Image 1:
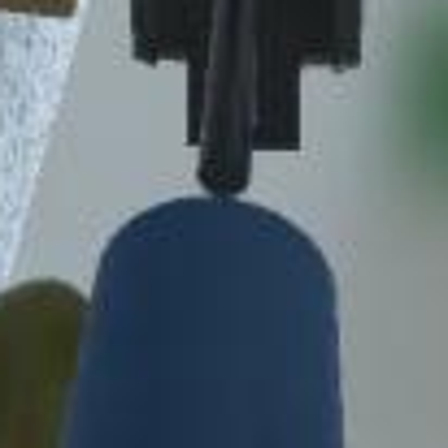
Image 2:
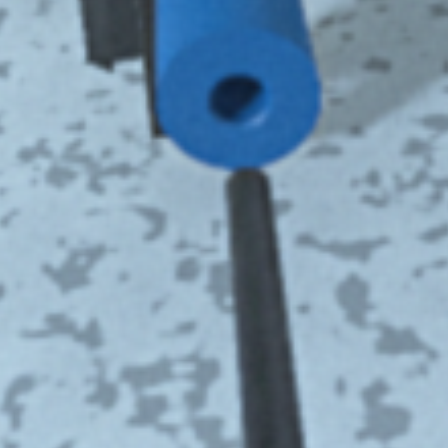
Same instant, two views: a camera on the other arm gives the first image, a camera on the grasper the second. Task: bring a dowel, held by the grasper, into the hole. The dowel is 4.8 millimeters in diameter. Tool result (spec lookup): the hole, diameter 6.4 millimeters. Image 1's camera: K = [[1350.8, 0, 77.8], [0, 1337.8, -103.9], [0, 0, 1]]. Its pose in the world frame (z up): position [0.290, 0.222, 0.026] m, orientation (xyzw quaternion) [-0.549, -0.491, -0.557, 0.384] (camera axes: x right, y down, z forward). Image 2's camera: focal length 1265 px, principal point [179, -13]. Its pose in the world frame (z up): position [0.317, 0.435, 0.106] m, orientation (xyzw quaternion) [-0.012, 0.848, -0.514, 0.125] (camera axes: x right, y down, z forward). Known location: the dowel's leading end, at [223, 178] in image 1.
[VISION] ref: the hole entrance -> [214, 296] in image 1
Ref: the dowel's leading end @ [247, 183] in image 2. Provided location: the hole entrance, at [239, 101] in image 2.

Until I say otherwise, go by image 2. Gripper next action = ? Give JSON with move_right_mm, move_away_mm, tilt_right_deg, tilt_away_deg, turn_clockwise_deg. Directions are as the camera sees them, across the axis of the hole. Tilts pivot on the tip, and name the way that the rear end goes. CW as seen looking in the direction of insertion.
{"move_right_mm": 0.0, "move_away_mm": 0.0, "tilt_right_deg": 0, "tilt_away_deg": 0, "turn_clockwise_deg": 0}
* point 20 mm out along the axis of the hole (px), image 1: [225, 154]
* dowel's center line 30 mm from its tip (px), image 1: [235, 22]
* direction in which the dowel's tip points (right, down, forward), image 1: [-0.14, 0.38, -0.92]
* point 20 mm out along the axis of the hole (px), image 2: [250, 206]
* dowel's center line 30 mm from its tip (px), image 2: [269, 401]
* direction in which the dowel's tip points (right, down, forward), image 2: [-0.01, -0.43, 0.90]
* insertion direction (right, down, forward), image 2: [-0.01, -0.43, 0.90]
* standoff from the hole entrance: 16.1 mm
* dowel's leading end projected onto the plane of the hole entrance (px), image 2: [239, 101]
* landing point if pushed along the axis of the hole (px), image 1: [214, 296]

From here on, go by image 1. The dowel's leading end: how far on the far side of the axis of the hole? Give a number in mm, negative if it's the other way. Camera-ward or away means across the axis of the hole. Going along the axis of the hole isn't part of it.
0.0
